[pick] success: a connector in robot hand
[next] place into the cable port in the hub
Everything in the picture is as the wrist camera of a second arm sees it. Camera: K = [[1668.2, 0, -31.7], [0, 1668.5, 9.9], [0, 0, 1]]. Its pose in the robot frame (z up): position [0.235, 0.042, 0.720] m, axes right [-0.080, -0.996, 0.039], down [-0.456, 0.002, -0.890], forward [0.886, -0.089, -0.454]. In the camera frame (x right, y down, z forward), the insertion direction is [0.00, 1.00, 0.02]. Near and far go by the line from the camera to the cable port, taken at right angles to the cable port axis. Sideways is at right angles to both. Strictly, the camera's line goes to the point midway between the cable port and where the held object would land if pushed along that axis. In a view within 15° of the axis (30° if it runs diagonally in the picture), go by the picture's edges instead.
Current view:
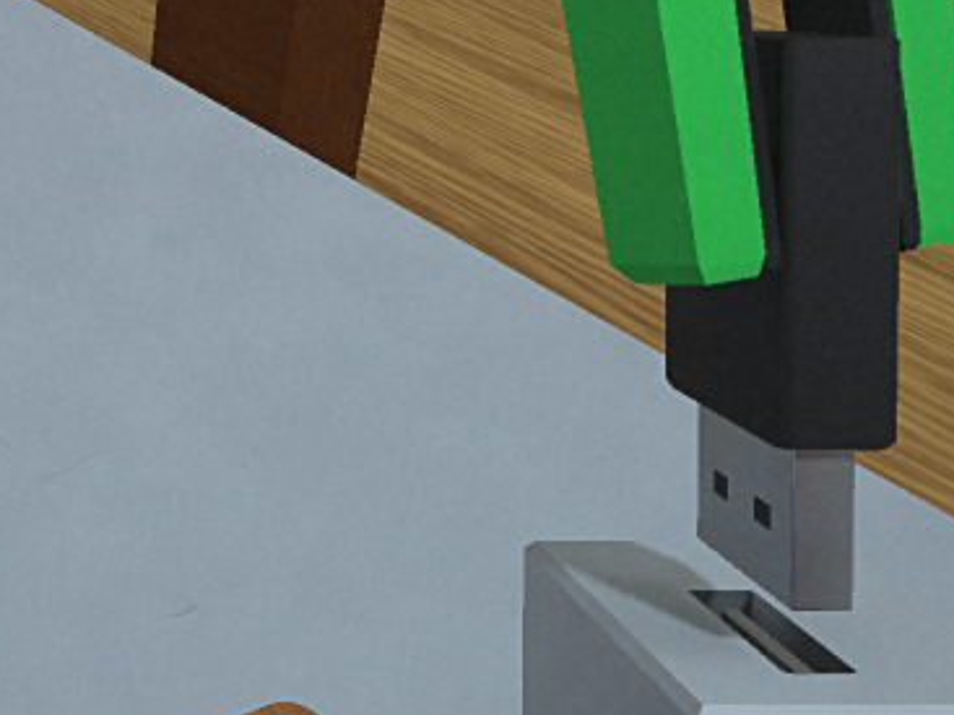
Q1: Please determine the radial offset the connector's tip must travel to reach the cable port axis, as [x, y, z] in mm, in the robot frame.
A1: [0.0, 0.2, 0.0]
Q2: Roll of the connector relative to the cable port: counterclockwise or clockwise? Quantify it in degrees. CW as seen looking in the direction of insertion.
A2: 0°
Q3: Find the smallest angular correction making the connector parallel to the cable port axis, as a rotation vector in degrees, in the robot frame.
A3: [0, 0, 0]
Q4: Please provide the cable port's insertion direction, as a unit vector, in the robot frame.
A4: [-0.44, 0.00, -0.90]
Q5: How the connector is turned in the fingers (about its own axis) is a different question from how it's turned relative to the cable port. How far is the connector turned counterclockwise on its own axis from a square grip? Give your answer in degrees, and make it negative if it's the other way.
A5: -30
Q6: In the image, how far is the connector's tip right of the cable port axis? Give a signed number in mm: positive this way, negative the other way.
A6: 0.1
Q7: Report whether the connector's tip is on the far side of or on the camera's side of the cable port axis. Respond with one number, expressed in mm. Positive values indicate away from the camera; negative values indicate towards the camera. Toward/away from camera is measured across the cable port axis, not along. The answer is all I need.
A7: 0.1
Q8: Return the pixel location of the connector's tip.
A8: (770, 573)
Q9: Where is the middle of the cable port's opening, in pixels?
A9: (767, 629)
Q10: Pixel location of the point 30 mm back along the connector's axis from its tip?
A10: (775, 124)
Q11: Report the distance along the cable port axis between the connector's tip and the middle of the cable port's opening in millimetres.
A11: 3.7 mm
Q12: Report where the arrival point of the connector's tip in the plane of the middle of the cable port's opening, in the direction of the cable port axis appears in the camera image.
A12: (769, 629)
